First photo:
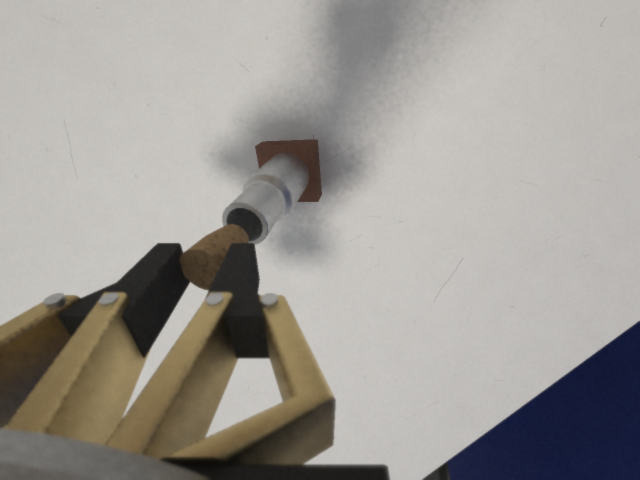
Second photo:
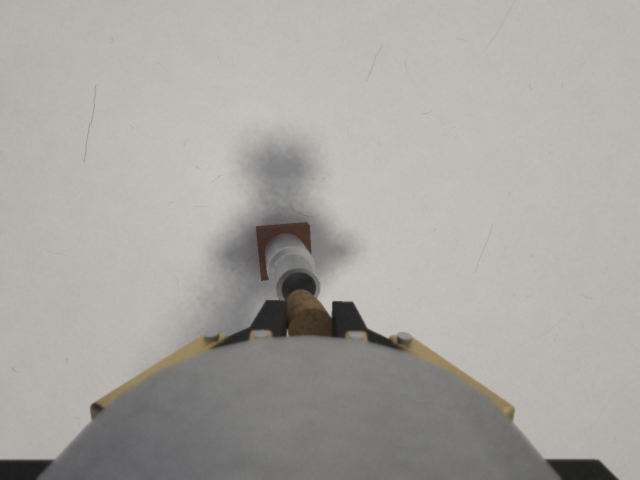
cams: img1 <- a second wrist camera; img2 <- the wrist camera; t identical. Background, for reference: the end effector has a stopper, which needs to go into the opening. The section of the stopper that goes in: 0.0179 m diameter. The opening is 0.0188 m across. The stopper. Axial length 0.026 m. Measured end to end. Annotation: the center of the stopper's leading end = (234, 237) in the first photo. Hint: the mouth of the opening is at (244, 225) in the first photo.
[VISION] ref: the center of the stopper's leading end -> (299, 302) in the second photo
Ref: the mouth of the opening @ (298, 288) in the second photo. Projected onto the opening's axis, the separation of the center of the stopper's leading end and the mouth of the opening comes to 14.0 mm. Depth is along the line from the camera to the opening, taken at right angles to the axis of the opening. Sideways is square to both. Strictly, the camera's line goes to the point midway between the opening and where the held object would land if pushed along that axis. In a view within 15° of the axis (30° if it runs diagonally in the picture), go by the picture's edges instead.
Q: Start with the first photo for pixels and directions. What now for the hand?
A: Swing the stopper's tail end 2° right, pivoting on its leading end. Move the stopper 0.20 cm farther from the camera. Then push it straight in.

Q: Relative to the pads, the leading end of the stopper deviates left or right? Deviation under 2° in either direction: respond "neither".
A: Right
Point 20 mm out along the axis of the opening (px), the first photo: (226, 246)
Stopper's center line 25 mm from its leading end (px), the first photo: (203, 269)
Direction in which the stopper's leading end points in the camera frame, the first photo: [0.22, -0.49, 0.84]
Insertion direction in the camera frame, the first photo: [0.18, -0.51, 0.84]
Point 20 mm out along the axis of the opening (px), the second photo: (304, 304)
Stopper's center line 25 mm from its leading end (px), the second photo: (310, 328)
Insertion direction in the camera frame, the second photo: [-0.21, -0.21, 0.95]
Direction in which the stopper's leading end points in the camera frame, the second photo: [-0.25, -0.23, 0.94]
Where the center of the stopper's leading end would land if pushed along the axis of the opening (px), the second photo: (296, 291)
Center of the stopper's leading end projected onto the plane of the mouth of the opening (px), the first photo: (247, 223)

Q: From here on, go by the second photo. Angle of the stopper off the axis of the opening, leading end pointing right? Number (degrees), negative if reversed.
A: -2

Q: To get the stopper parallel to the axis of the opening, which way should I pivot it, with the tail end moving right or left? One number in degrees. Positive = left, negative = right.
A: +2
